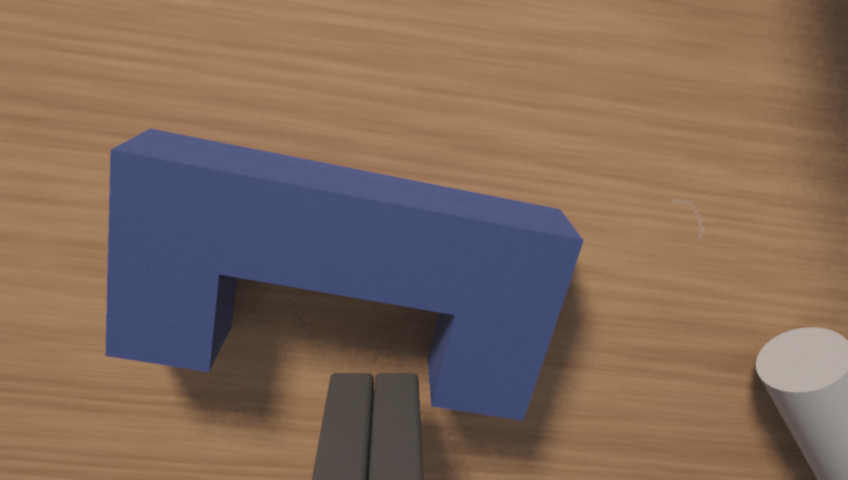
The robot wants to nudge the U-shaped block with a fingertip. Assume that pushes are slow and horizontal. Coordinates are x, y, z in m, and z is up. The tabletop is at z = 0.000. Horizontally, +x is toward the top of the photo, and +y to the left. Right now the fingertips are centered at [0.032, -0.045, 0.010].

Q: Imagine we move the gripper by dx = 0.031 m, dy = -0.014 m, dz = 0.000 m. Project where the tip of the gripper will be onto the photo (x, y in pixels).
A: [456, 243]

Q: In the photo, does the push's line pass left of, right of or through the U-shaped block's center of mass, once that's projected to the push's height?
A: Right of it

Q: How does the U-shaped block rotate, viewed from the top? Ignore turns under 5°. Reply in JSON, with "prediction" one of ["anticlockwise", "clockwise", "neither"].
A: {"prediction": "anticlockwise"}

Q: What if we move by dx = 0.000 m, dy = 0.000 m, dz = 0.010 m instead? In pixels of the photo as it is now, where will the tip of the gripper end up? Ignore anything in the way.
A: [372, 437]
